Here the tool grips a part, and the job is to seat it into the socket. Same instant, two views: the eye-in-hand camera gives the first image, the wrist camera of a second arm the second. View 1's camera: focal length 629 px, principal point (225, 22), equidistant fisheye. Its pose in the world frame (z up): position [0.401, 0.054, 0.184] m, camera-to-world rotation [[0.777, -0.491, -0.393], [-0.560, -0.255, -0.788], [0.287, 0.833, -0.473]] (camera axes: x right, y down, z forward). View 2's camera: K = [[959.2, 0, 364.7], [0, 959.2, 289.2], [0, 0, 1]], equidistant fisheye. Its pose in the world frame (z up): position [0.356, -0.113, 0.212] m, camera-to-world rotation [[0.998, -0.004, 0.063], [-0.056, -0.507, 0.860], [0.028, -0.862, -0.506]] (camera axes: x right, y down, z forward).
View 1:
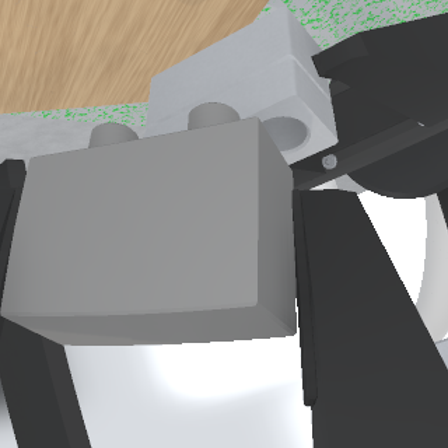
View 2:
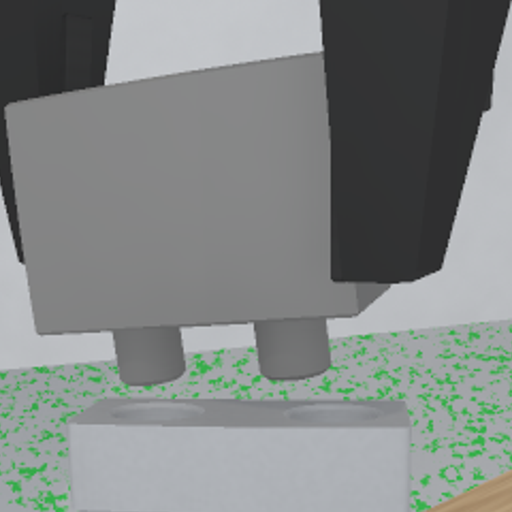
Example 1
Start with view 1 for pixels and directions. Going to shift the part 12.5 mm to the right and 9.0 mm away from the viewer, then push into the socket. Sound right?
No. Tilt the part's rear end 8.4 degrees toward the viewer, pivoting on its leading end. Turn it 13.8 degrees anticlockwise, as seen from its rear end. Then make that move, and push it straight in.
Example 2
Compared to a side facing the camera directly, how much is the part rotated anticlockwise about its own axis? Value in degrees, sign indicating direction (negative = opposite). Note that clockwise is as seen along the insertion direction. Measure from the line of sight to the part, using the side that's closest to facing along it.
29.6
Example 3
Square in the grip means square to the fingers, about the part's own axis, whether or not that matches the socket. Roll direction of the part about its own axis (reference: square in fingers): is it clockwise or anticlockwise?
Anticlockwise
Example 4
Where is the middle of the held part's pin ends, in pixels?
(163, 124)
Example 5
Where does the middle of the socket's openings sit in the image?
(237, 156)
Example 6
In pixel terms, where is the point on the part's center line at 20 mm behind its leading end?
(151, 239)
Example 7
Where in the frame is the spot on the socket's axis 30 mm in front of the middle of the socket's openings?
(239, 314)
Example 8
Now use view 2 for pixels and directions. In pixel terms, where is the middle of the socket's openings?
(243, 412)
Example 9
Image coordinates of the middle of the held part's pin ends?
(222, 376)
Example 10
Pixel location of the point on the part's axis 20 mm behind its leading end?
(199, 202)
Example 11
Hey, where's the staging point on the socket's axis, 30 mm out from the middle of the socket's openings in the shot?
(242, 107)
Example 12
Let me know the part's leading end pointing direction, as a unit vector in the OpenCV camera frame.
[0.11, 0.98, 0.16]
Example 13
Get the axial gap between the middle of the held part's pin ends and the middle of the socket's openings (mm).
1.4 mm
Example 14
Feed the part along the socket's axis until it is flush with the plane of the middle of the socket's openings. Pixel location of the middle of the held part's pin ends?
(223, 388)
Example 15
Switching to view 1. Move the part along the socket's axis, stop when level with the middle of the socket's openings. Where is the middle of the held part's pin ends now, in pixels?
(163, 118)
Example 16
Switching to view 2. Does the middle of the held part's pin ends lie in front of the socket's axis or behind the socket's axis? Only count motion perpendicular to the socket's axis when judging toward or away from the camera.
Behind
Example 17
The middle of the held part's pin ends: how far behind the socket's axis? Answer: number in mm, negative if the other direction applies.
15.3
